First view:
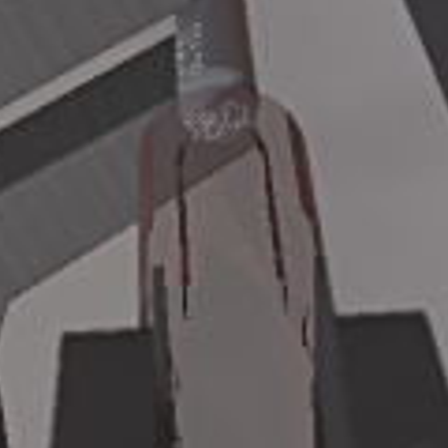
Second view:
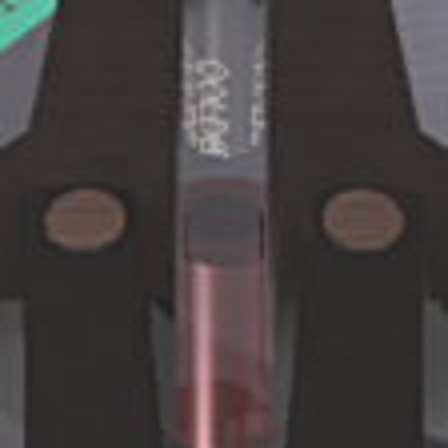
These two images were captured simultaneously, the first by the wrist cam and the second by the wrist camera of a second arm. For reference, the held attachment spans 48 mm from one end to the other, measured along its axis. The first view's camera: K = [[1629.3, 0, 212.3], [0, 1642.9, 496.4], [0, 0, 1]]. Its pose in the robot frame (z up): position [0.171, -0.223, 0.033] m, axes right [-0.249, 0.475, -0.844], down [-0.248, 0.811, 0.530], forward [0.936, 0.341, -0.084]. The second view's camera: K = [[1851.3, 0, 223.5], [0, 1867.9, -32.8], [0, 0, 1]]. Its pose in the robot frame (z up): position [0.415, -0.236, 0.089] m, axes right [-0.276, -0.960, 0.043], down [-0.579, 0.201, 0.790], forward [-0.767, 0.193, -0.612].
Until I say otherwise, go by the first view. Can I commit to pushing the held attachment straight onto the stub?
Yes. It's lined up and straight, so push it straight on.
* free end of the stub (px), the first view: (219, 108)
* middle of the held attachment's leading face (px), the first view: (222, 162)
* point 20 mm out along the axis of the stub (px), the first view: (232, 250)
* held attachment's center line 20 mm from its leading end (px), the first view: (237, 321)
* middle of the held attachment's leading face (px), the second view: (224, 218)
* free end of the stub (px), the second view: (224, 136)
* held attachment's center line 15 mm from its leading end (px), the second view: (224, 354)
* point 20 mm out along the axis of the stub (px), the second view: (224, 325)
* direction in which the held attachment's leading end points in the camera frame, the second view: [0.00, -0.86, -0.51]
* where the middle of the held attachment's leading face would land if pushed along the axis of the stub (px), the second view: (224, 137)
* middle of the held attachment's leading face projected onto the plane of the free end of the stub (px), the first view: (217, 108)
